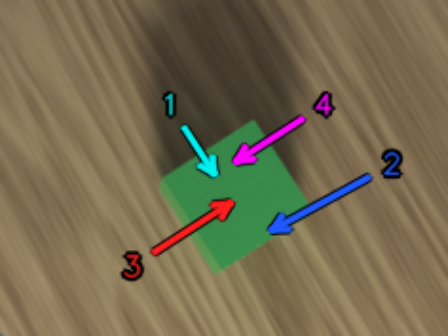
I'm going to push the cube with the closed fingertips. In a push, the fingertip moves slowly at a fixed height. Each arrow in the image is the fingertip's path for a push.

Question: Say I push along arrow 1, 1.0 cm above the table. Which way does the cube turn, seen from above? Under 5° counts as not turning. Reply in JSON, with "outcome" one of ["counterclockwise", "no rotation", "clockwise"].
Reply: {"outcome": "no rotation"}
